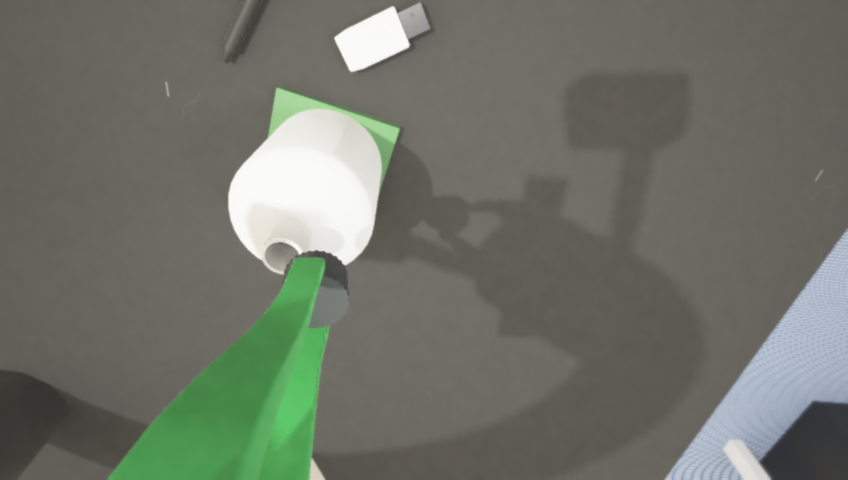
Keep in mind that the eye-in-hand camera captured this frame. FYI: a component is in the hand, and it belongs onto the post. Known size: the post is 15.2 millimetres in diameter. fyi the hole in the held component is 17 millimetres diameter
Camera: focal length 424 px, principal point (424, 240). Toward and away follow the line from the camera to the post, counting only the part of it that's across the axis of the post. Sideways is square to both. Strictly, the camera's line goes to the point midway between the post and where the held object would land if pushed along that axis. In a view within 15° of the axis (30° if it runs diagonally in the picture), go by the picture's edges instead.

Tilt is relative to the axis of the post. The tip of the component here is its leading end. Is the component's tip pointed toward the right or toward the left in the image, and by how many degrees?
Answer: Toward the left, 9°
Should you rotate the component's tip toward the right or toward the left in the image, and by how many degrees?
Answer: Toward the right, 9°
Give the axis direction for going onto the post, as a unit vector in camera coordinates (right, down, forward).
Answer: [-0.03, -0.50, 0.86]
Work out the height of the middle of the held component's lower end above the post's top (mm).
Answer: 11.8 mm
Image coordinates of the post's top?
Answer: (282, 257)
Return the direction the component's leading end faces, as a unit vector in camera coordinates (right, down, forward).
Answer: [-0.19, -0.51, 0.84]
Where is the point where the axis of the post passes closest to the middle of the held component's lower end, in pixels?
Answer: (273, 276)
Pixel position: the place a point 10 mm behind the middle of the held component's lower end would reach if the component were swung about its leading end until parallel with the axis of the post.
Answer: (310, 295)
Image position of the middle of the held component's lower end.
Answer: (316, 276)
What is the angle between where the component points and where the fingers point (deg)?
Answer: 9°
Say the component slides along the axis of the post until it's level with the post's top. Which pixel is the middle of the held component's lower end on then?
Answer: (322, 257)
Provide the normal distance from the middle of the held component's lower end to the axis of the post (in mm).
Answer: 13.9 mm
